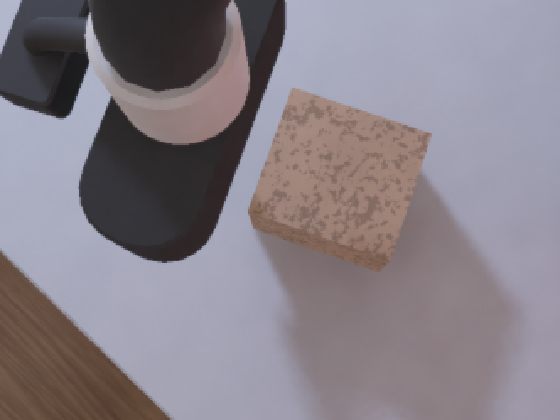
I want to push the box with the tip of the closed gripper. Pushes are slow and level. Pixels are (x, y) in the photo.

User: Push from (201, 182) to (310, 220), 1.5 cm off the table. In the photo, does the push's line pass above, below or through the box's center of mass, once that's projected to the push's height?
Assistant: Below it

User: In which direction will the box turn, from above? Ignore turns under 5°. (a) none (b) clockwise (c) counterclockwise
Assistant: c
